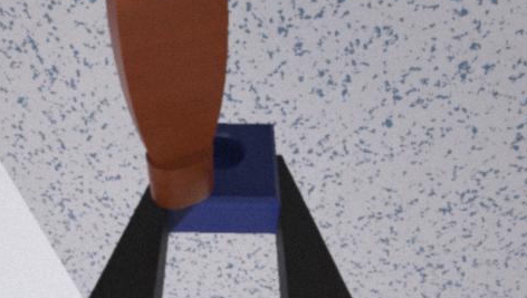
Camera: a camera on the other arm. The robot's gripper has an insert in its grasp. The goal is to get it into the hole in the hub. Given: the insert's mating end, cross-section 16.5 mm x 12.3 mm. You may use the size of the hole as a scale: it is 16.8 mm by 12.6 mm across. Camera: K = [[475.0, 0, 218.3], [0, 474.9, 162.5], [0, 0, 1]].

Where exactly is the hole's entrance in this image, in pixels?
[214, 150]

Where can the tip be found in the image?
[182, 189]

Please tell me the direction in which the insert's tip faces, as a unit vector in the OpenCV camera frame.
[0.01, 0.74, 0.67]

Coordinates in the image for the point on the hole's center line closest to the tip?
[214, 141]

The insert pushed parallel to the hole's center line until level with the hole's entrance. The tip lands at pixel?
[183, 198]

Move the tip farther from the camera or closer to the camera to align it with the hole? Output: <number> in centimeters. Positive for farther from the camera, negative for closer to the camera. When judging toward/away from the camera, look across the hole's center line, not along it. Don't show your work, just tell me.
1.7

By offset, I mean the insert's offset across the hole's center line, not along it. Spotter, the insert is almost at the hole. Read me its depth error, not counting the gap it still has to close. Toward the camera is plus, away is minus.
+17 mm

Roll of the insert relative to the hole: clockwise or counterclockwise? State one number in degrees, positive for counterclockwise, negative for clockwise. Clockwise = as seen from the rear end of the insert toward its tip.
28

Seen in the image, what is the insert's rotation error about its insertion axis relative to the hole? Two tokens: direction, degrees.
anticlockwise 28

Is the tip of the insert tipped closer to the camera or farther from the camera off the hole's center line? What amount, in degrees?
7° closer

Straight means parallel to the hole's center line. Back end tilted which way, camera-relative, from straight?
Away from the camera.
